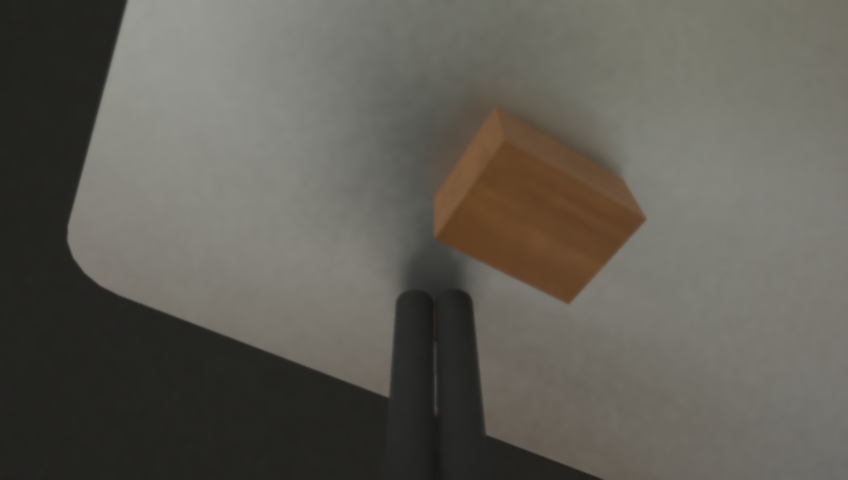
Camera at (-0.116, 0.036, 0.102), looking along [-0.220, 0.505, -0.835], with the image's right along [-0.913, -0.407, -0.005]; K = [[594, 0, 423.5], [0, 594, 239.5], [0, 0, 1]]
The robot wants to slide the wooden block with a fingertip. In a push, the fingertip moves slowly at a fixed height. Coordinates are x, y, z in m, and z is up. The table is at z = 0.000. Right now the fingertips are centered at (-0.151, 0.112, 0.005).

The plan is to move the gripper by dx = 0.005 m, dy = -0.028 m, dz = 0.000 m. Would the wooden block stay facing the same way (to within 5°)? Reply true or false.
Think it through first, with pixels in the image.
The push goes from (434, 319) to (471, 205).
In the image, it goes mostly up.
The center of mass is at (533, 208). Projected to the push's height, it's at (531, 203).
The push's line passes left of the center of mass.
Pushing up, left of the center of mass, turns it clockwise.
Answer: false
